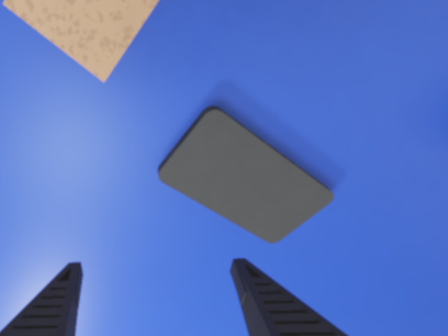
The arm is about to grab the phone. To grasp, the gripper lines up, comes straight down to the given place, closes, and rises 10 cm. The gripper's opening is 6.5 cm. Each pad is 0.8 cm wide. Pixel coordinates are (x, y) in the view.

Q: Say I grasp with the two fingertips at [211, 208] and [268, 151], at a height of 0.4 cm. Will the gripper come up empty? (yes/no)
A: yes
